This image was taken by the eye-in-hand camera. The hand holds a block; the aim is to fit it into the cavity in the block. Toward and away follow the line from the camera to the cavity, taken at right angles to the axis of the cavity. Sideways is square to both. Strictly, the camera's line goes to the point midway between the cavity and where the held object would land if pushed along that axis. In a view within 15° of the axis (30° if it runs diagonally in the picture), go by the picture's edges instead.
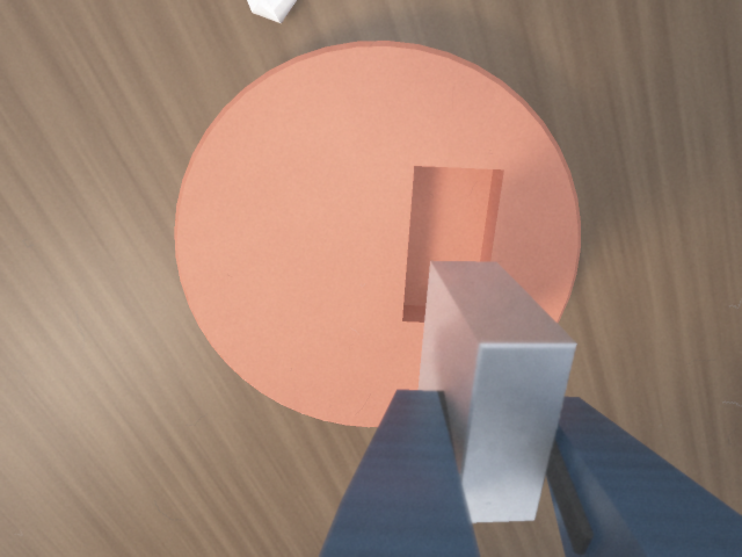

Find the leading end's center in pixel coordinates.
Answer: (454,332)
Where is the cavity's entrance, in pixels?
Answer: (449,250)
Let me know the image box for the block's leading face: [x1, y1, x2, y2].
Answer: [416, 260, 496, 396]
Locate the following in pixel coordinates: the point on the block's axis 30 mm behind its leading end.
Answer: (501,424)
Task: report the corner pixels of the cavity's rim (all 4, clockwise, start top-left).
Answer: (414,165), (504,169), (481,325), (402,321)
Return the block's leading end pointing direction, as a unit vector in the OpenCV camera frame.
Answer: [-0.08, -0.37, 0.93]
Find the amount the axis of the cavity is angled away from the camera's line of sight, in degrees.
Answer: 21°
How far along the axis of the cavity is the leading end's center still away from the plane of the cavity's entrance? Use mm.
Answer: 18.8 mm
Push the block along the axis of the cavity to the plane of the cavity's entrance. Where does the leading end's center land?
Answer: (442,296)
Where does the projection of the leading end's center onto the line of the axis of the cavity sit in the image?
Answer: (463,279)
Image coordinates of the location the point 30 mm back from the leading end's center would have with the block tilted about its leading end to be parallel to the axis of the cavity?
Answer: (484,424)
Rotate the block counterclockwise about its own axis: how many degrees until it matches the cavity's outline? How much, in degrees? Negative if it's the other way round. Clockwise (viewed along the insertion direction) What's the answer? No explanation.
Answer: 0
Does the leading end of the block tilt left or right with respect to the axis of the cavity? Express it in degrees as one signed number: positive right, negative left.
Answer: -5
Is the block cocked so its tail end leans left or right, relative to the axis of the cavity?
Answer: Right
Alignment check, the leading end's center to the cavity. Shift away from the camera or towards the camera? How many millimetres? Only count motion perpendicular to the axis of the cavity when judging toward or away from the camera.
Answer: Towards, 11.0 mm
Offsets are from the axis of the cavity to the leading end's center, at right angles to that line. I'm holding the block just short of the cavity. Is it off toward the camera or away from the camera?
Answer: It's off away from the camera.
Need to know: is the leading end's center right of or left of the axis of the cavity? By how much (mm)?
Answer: Left, 5.7 mm
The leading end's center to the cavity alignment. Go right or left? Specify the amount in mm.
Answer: Right, 5.7 mm
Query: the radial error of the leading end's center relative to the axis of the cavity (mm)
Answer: 12.4 mm
